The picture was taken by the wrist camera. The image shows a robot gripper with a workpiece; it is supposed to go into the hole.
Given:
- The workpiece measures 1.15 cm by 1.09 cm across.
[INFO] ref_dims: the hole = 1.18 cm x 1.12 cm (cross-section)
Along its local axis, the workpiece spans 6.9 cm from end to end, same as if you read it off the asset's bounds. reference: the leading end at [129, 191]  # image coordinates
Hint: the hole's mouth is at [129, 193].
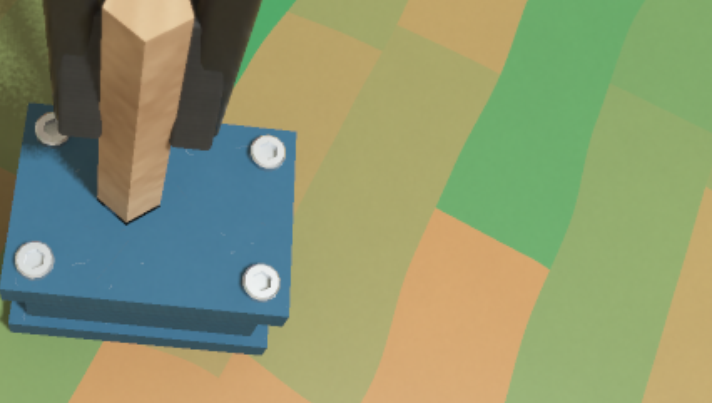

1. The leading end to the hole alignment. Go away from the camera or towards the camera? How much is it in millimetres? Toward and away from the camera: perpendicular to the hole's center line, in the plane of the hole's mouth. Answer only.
0.1 mm away

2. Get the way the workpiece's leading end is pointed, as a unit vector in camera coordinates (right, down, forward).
[-0.11, 0.42, 0.90]

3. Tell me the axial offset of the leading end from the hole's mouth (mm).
1.6

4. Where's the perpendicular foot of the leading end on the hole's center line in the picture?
[129, 190]
